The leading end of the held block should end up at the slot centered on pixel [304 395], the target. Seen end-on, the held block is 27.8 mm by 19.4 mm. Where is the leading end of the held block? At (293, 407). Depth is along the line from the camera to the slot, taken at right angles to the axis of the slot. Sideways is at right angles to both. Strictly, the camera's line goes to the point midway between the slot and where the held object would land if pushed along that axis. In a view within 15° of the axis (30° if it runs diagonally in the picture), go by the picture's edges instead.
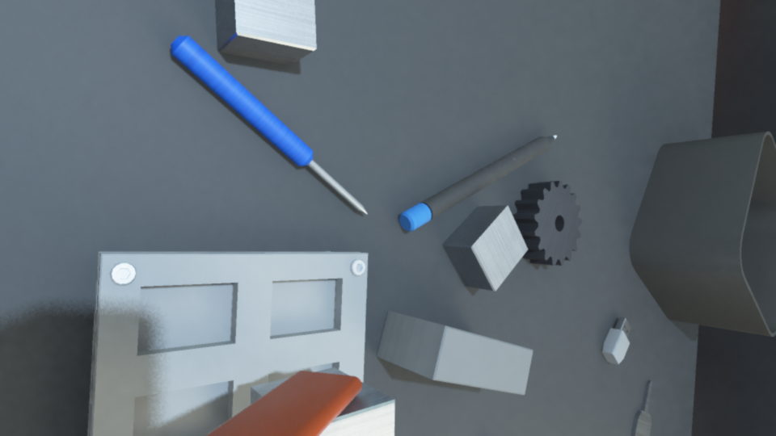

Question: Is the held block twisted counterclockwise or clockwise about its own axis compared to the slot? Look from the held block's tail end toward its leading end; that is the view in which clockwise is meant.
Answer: Counterclockwise
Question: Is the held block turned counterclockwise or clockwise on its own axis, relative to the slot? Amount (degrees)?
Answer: 2 degrees counterclockwise
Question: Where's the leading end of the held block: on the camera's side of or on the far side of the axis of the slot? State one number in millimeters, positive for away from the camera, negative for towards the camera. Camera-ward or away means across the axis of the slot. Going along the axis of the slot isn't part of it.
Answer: -14.1
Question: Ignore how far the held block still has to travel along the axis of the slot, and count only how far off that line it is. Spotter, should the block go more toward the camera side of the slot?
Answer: No
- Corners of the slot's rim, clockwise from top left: (268, 374), (339, 361), (337, 414), (265, 433)
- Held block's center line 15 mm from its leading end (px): (317, 425)
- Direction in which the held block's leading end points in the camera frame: [-0.61, 0.00, 0.79]
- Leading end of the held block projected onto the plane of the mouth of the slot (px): (268, 387)
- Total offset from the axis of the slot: 14.9 mm
